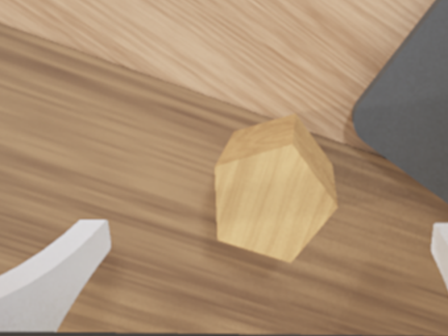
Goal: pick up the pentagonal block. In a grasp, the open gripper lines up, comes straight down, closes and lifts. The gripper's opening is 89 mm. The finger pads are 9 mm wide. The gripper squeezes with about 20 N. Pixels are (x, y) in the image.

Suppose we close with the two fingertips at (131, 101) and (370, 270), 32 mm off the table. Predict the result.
It's held firmly, and lifts cleanly.
